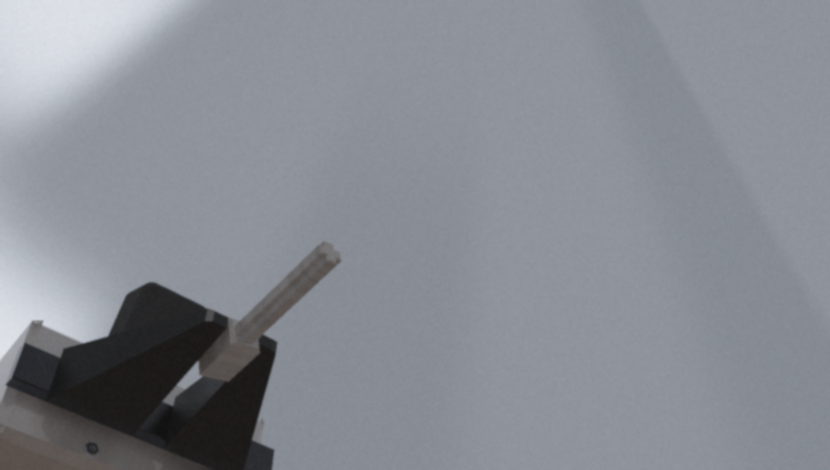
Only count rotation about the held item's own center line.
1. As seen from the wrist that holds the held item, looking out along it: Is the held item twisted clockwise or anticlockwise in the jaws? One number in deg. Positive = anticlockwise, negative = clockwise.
-14
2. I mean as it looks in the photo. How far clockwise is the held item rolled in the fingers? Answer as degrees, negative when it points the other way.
-14
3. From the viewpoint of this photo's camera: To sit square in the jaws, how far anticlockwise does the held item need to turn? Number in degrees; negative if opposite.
-14
